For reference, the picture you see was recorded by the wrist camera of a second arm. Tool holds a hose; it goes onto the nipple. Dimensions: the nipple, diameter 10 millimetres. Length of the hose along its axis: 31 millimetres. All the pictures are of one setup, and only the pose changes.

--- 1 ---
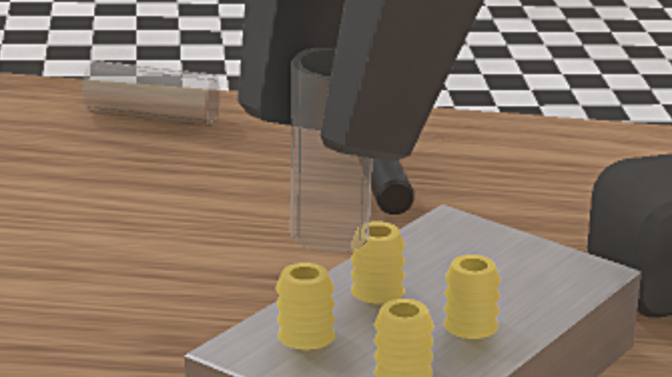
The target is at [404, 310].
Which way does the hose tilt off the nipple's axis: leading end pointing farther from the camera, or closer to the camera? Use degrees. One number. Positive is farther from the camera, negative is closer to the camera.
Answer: 2

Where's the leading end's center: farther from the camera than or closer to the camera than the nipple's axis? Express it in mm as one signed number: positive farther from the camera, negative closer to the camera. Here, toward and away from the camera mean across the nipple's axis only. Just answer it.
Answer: 7.0

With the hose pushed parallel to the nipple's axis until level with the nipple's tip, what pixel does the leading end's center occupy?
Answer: [330, 289]

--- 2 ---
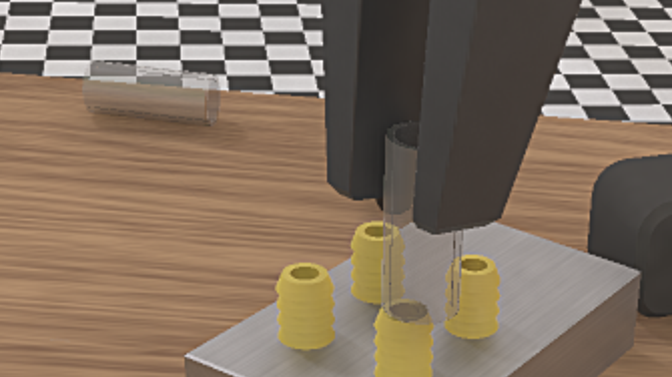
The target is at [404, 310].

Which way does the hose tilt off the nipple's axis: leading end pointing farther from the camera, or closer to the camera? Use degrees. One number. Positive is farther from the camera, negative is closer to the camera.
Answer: -1

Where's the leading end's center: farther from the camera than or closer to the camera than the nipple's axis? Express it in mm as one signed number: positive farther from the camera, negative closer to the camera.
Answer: -1.9

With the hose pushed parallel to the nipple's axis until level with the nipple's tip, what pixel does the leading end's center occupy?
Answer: [420, 316]

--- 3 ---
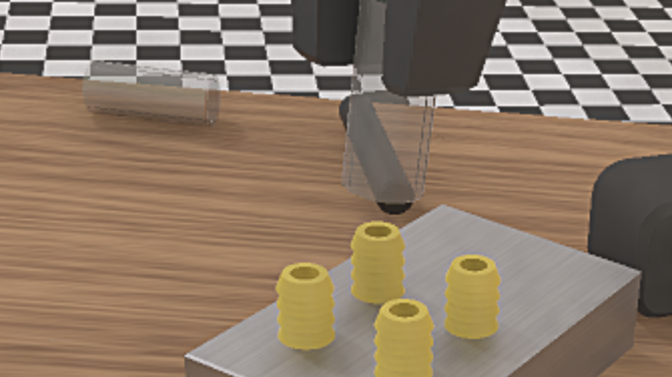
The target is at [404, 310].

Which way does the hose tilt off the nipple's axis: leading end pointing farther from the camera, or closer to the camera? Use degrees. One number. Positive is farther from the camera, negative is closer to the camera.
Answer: -4

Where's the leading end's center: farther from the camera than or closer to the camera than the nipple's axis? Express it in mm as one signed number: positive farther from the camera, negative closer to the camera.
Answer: -3.7

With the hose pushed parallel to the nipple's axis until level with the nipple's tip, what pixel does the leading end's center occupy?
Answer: [382, 320]

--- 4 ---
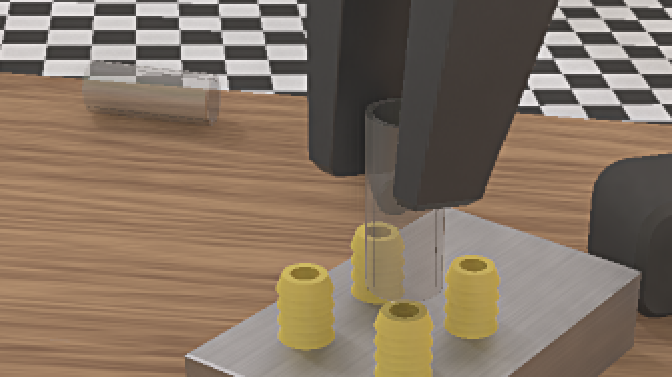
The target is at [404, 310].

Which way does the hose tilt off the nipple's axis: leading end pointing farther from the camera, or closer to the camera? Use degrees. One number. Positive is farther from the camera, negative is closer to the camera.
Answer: 0

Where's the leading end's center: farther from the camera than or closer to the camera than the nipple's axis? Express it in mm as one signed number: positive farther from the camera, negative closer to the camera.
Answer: 0.0

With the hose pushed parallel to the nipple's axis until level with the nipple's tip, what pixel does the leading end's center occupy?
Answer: [404, 310]

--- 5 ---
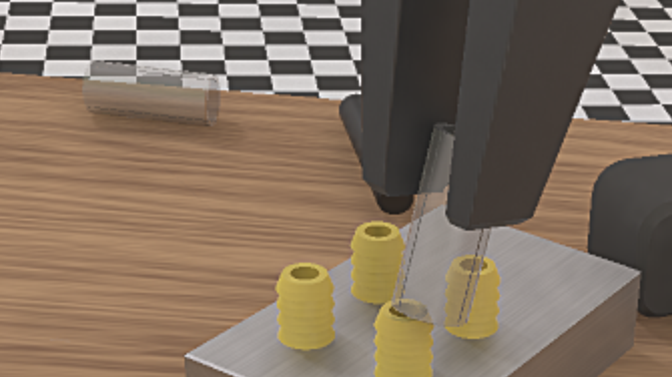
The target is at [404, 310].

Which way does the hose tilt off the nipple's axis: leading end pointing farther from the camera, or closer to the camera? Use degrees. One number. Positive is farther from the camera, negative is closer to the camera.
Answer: -13

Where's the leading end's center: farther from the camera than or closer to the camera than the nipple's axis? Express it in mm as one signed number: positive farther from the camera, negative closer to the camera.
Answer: -4.4

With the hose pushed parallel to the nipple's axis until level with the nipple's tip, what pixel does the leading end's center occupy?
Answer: [429, 323]
